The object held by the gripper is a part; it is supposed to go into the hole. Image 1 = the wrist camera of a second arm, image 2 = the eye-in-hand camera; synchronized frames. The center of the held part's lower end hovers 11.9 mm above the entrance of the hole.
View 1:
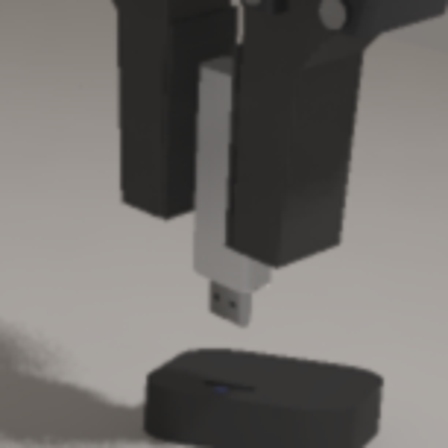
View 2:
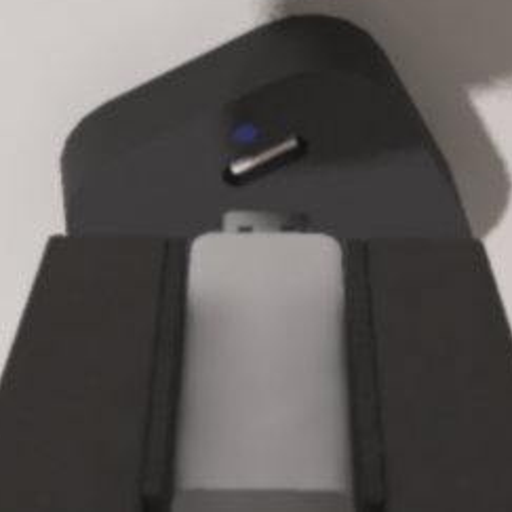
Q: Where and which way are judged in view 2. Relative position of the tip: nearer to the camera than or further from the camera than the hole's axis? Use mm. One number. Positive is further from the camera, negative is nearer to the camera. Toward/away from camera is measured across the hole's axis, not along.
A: -3.2
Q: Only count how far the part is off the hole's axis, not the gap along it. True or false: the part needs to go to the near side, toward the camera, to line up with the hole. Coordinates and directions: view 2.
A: False
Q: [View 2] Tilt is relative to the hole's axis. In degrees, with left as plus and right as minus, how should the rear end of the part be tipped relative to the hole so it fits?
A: -6°
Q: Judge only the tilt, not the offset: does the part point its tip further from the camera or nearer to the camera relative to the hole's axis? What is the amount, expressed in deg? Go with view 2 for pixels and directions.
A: Further, 13°
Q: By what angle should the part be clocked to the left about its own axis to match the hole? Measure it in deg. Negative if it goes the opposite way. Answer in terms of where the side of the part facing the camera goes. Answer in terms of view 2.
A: 28
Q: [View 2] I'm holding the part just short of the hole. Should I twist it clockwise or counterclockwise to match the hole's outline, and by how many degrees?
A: Counterclockwise, 28 degrees.
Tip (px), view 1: [229, 317]
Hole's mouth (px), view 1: [228, 385]
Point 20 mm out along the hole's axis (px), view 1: [238, 264]
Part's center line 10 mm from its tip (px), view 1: [232, 260]
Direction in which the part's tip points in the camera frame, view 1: [0.01, 0.91, 0.40]
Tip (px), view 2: [266, 223]
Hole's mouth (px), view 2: [265, 161]
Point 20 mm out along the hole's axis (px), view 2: [298, 308]
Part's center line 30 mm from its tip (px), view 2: [264, 426]
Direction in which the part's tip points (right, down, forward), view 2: [0.00, -0.54, 0.84]
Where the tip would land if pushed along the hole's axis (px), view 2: [248, 138]
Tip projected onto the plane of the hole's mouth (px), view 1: [223, 390]
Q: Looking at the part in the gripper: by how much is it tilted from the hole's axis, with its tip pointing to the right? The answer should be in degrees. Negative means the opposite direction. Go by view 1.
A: 2
